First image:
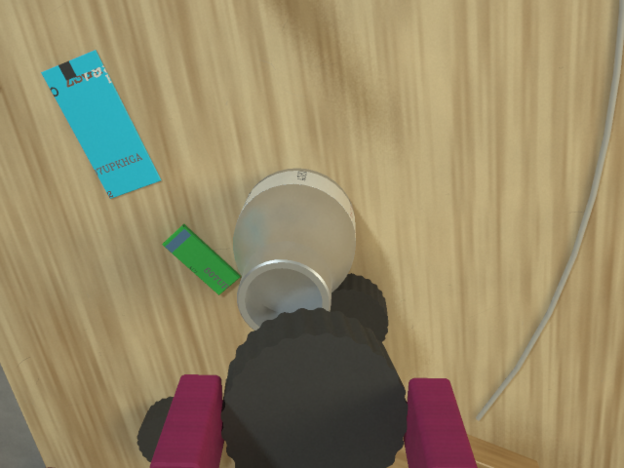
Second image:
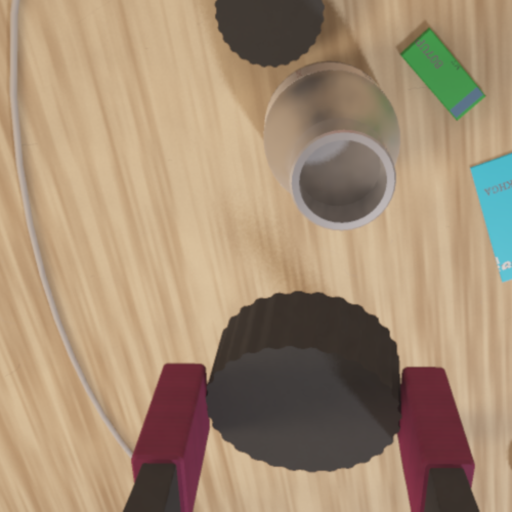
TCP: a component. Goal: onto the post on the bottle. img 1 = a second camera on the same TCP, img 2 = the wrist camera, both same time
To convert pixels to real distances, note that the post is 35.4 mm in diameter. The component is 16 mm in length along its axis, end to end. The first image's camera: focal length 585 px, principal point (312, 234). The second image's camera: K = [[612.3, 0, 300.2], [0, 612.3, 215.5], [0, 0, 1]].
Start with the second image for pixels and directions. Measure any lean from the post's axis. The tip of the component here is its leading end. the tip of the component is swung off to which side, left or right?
right
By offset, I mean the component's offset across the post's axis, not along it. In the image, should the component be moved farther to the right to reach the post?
Yes
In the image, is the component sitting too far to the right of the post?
No
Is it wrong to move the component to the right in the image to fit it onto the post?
No
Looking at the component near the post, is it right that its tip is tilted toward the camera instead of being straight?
Yes
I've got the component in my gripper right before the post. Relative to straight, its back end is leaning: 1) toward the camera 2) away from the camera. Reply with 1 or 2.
2
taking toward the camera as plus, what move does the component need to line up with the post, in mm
+16.0 mm
